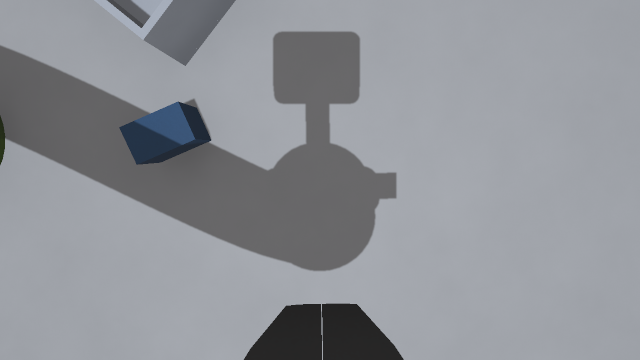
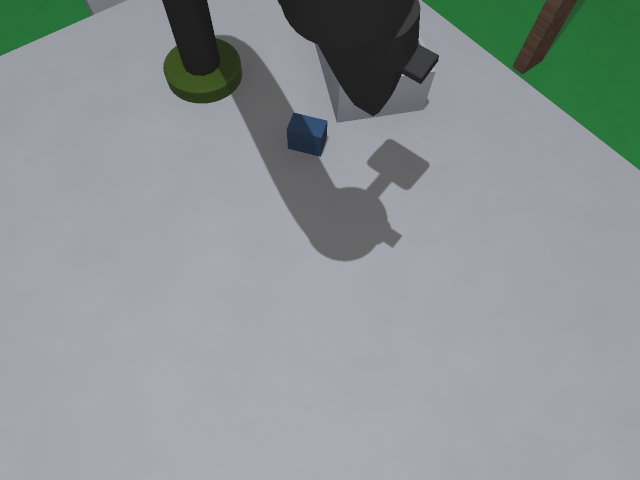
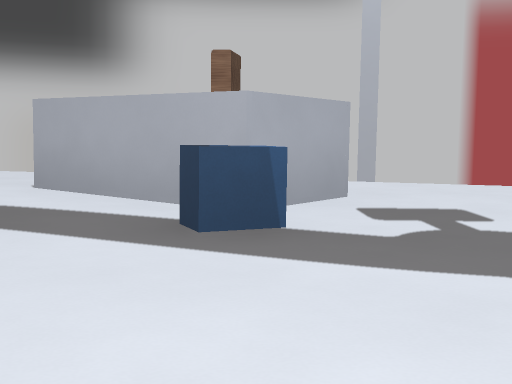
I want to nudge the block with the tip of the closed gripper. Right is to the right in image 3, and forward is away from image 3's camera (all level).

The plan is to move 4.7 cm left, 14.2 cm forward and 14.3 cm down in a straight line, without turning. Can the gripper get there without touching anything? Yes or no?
No
